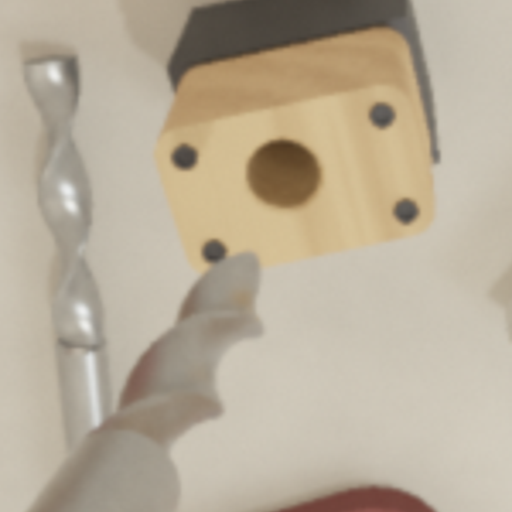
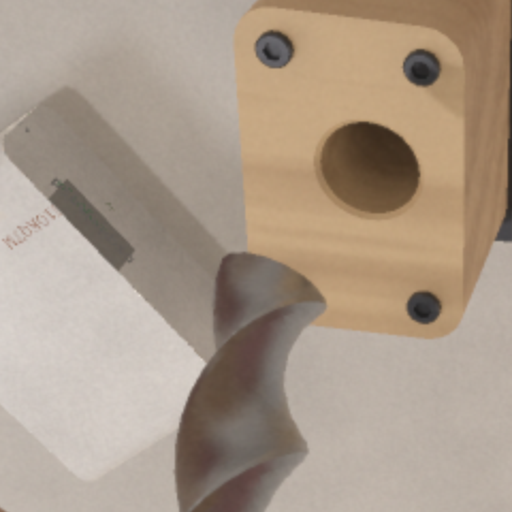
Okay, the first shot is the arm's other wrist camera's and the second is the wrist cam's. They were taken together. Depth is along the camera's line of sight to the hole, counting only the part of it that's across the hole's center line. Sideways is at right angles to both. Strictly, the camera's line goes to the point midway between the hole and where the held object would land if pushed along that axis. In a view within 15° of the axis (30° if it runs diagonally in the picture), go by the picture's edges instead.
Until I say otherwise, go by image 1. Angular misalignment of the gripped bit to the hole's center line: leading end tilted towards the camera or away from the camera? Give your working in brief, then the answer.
If it were straight, the gripped bit would be seen about 28° from end-on
It's seen about 19° from end-on
Its tail end leans 28 - 19 = 9° towards the camera, so its leading end points away from the camera
Answer: Away
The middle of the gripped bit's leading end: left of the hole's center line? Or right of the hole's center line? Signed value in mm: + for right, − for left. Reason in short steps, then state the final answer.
Leading end at [241, 287], hole at [283, 175]
Gap along the axis ≈ 41.3 mm
Pushed straight in, it lands at [261, 183]
Its miss has a component of 19.7 px left
Scale that way ≈ 5.59 px/mm
Offset = 19.7 / 5.59 = 3.5 mm
Answer: -3.5
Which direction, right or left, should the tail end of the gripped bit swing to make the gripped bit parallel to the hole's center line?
Right
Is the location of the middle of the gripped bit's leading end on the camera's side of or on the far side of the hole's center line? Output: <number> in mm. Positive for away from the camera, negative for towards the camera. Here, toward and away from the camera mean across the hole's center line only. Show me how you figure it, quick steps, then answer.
Image 1: leading end at [241, 287], hole at [283, 175]
Image 2: leading end at [273, 283], hole at [368, 170]
Let g be the gap along the axis, d the offset away from image 1's camera, and s the offset to the right in image 1
s ≈ -3.5 mm
In image 1 it looks 18.2 mm out along the axis: 0.39 g + 0.92 d + 0.02 s = 18.2
In image 2 it looks 16.9 mm out along the axis: 0.48 g + 0.06 d + 0.88 s = 16.9
Solving: g = 41.3 mm, d = 2.3 mm
Answer: 2.3
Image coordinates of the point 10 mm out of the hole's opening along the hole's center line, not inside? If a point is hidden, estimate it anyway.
[279, 197]
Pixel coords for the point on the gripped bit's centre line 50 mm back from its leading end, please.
[169, 405]
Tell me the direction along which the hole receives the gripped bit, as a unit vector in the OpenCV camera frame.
[-0.09, -0.40, 0.91]
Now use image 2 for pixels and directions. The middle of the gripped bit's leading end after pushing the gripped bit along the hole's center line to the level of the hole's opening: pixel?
[362, 141]
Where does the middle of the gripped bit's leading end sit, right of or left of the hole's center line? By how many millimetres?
Left, 2.7 mm
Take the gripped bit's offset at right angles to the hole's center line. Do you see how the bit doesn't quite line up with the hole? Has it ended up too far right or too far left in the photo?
It's ended up too far left.
